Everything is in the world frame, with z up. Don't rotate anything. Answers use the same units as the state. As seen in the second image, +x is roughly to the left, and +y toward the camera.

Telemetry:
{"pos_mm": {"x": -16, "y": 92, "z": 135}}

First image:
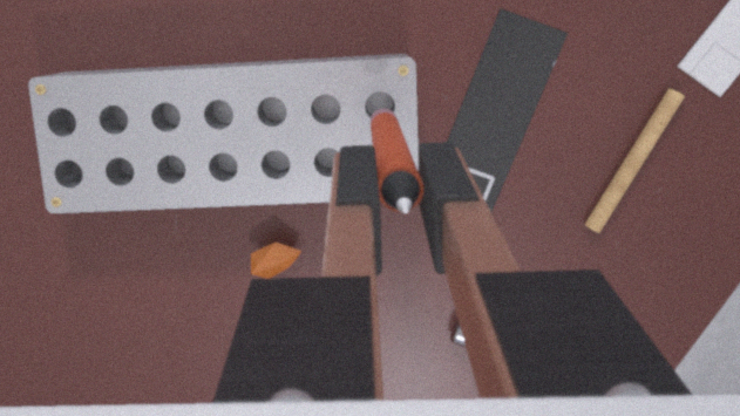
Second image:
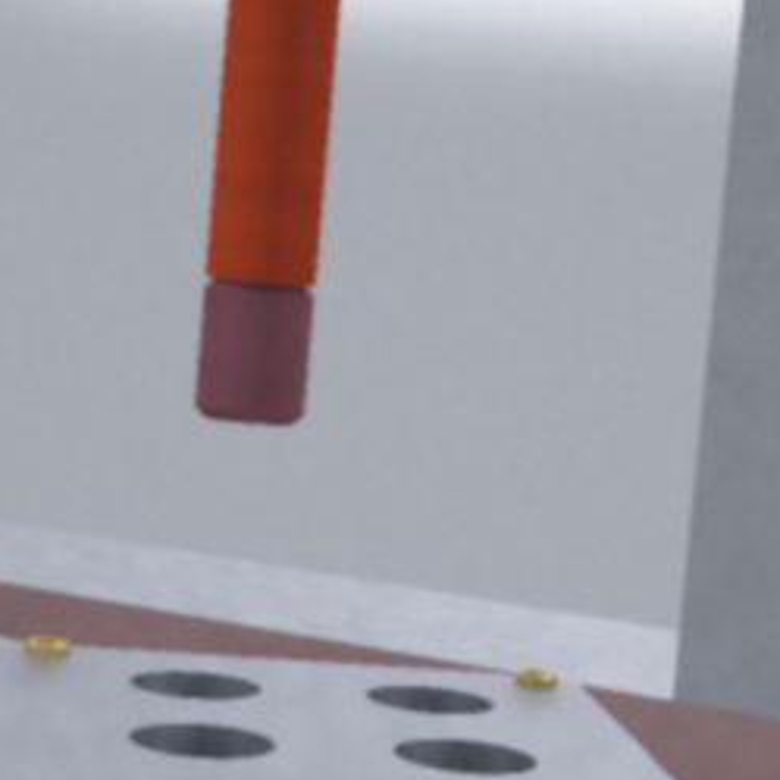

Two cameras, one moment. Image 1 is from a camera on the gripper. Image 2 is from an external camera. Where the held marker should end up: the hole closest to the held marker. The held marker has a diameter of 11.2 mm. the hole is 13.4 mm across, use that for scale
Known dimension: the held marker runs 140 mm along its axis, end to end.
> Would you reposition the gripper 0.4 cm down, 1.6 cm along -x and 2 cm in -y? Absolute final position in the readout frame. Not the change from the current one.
{"x": -32, "y": 72, "z": 131}
